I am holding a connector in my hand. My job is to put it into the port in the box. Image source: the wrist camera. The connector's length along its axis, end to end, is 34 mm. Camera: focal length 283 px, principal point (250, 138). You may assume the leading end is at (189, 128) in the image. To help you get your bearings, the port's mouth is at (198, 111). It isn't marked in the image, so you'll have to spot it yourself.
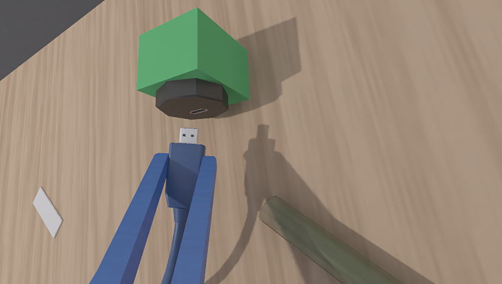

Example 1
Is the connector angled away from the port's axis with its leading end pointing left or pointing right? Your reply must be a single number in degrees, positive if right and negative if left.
5
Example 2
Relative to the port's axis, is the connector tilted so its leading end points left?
no
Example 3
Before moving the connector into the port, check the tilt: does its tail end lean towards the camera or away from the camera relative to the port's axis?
away
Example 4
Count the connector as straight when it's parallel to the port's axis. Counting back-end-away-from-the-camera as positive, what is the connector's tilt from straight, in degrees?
8 degrees
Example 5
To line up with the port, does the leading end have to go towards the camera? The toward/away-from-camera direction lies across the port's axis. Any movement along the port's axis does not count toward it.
no
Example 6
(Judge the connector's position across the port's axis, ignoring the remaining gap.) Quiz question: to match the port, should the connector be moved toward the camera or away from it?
Away from it
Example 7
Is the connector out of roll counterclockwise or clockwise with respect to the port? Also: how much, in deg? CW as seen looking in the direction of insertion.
clockwise, 29 degrees
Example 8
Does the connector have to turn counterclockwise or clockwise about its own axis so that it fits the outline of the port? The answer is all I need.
counterclockwise
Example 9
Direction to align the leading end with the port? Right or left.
right
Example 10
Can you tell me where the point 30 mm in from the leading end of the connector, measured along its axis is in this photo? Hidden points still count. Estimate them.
(183, 197)
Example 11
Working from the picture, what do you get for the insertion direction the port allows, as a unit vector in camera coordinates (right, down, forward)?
[-0.05, -0.97, 0.24]
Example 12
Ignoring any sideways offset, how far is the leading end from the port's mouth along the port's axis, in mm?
12 mm
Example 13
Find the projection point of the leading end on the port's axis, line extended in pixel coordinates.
(198, 134)
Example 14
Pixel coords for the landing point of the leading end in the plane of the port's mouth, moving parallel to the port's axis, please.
(189, 102)
